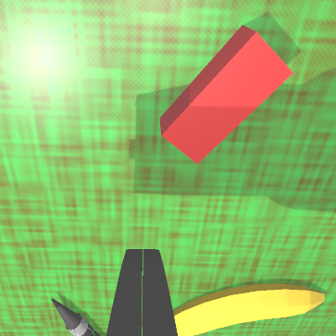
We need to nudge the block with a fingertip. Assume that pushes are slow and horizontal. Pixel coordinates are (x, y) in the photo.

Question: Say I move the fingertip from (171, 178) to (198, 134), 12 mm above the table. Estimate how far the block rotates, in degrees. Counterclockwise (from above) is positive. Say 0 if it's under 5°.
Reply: 0
